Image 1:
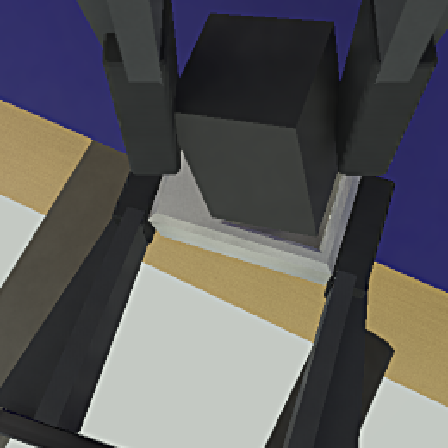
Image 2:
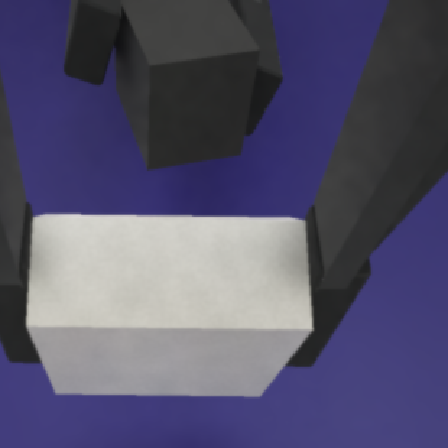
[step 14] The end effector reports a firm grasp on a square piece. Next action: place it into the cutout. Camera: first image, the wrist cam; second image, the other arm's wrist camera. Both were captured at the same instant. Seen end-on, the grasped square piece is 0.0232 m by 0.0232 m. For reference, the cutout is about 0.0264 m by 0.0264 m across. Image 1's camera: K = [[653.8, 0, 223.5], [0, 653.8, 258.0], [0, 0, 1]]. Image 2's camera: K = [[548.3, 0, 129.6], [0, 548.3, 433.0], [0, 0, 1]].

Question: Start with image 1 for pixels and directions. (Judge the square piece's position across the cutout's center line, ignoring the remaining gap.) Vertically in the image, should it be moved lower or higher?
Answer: Higher

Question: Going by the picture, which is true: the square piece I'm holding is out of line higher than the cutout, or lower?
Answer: lower

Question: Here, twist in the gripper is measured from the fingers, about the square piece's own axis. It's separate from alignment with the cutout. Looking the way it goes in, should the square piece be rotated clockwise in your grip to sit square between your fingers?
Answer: No

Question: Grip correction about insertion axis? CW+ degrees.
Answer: -19°

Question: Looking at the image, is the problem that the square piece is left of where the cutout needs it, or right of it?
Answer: It's left of it.

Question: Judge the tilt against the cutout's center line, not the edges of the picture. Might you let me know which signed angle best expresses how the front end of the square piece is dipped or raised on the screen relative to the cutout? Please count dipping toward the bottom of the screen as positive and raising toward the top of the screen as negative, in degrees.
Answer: +19°

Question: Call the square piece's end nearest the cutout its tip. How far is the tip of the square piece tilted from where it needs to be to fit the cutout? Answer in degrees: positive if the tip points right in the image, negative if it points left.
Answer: +9°

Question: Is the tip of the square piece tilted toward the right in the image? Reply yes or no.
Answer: yes

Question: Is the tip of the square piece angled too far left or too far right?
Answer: Too far right
